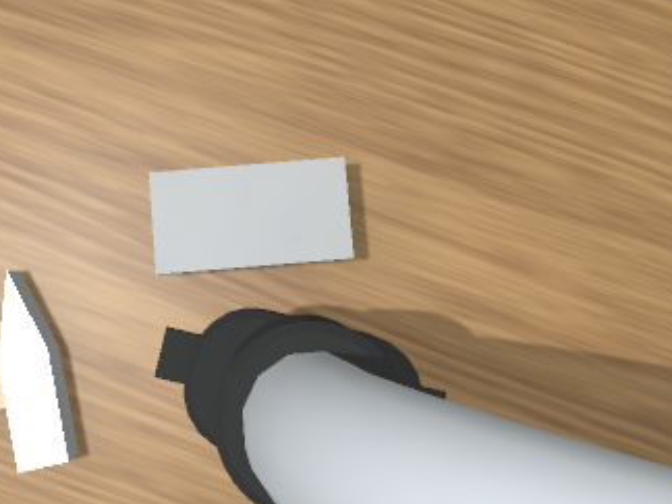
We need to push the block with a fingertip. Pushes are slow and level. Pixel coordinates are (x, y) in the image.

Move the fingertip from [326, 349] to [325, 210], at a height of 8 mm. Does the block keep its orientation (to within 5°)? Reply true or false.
false

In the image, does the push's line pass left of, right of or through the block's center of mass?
Right of it

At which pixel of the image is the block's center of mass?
[251, 217]

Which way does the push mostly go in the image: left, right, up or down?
up
